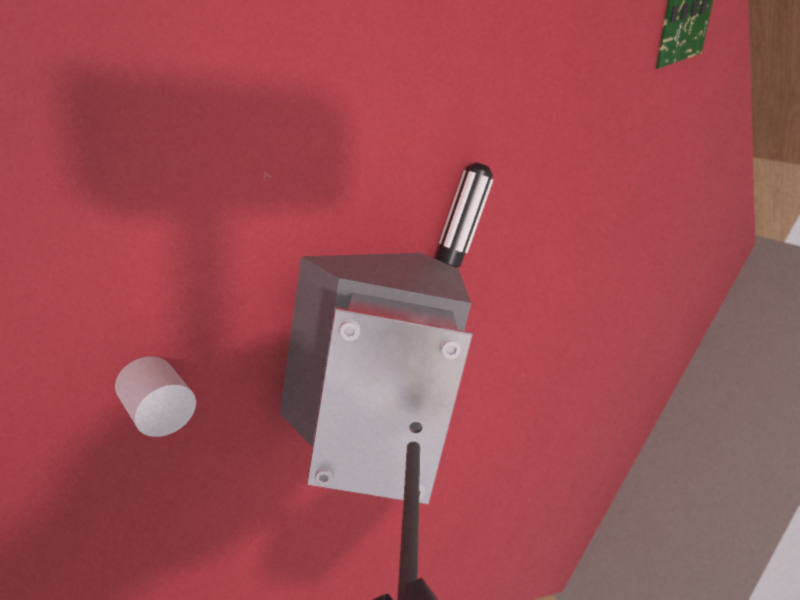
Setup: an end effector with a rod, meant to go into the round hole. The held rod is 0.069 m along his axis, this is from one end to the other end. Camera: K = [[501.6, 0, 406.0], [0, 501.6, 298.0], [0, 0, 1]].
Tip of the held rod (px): (413, 446)
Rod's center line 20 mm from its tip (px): (411, 493)
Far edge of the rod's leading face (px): (413, 452)
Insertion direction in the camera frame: [0.00, -0.32, 0.95]
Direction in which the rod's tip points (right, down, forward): [0.04, -0.34, 0.94]
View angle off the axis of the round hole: 33.2 deg
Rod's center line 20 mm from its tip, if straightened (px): (414, 492)
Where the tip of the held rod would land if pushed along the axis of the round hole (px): (413, 423)

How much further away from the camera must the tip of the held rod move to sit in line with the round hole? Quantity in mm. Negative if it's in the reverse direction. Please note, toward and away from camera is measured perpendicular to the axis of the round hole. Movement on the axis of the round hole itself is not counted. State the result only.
+1.5

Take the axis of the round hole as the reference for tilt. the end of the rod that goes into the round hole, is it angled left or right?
right

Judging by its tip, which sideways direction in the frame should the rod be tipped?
Left
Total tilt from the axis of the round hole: 2.6 deg
